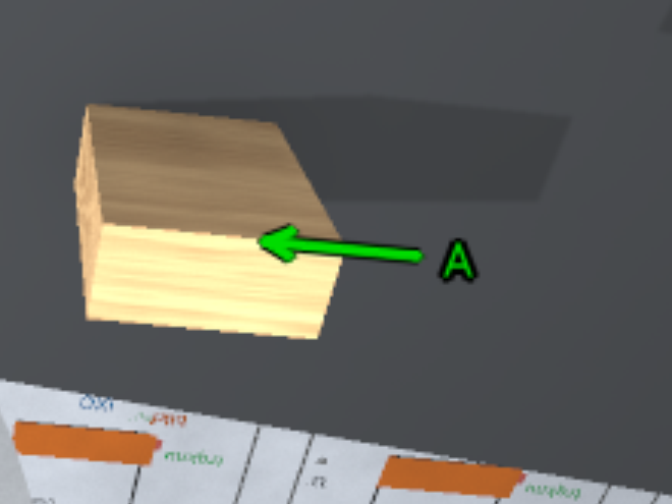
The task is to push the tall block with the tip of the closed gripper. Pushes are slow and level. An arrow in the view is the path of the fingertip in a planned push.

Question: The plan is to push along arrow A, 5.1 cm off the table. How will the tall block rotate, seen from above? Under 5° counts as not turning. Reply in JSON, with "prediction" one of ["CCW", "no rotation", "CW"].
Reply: {"prediction": "no rotation"}
